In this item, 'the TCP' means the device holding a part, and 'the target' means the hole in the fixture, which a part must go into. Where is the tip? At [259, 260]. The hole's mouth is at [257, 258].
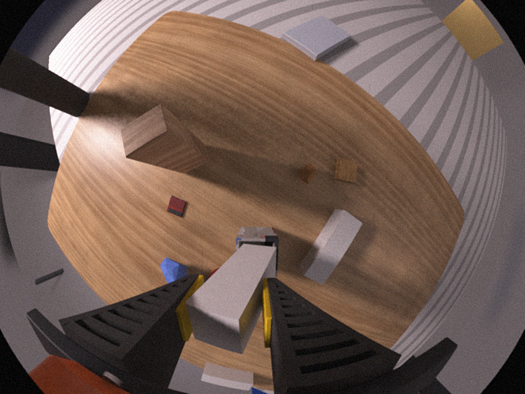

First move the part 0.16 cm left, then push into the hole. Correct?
Not yet. Swing the part's tail end 16.7° right and 6.0° towards the camera, pivoting on its tip. Then make that move, and push it straight in.
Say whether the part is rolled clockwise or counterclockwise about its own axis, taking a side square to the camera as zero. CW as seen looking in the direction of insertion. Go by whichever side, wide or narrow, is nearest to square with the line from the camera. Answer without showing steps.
counterclockwise
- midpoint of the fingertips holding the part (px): [233, 290]
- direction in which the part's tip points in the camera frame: [0.25, -0.13, 0.96]
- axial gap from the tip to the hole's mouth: 0.44 cm
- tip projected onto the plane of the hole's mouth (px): [259, 258]
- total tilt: 17.7°
